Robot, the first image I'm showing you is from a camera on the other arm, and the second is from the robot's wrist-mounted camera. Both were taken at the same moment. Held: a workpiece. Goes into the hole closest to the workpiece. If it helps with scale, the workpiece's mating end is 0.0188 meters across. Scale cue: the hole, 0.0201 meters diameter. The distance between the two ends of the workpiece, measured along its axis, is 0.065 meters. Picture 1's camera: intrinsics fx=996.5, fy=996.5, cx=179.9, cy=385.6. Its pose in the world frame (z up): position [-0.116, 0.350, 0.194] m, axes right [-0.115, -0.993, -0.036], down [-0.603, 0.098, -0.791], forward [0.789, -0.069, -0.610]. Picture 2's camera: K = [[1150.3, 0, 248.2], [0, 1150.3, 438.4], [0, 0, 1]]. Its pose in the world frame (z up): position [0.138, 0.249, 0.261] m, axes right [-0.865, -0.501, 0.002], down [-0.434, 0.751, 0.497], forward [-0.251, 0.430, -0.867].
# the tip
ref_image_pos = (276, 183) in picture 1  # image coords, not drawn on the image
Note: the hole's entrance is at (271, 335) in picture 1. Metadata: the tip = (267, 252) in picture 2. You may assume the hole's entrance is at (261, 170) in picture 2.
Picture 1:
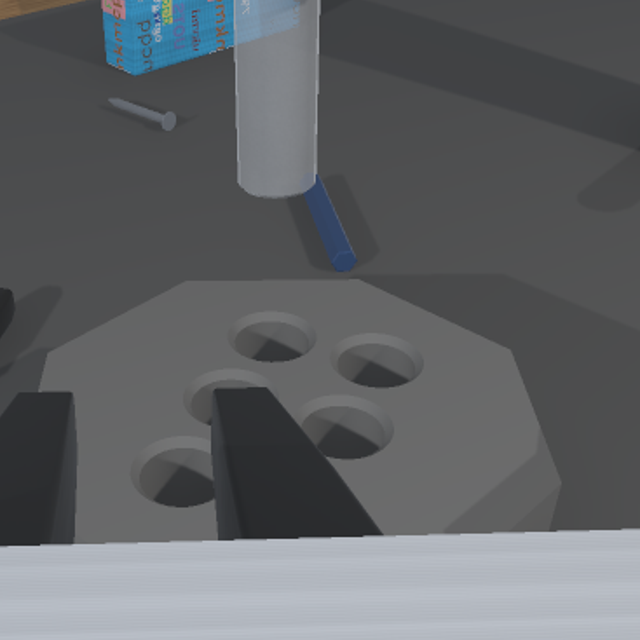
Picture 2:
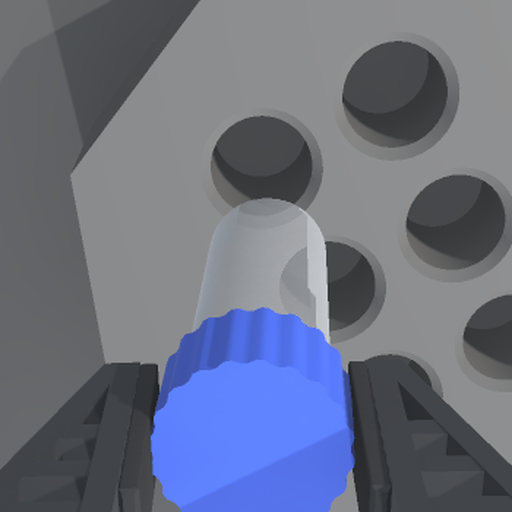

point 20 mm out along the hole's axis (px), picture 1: (273, 272)
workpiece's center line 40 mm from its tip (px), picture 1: (276, 13)
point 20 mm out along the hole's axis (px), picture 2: (262, 202)
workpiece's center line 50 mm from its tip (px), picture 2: (256, 393)
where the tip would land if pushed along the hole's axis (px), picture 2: (264, 170)
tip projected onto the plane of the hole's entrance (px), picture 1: (273, 336)
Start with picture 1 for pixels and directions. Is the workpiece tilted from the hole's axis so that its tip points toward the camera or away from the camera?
toward
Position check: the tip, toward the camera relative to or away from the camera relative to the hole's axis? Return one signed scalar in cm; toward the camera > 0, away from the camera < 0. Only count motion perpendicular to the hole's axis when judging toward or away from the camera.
0.0
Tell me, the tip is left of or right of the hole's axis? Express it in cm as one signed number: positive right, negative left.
0.0
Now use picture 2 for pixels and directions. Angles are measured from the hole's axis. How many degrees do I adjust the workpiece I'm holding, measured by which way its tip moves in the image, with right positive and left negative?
-3°
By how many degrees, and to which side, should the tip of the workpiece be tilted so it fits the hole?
3° to the left
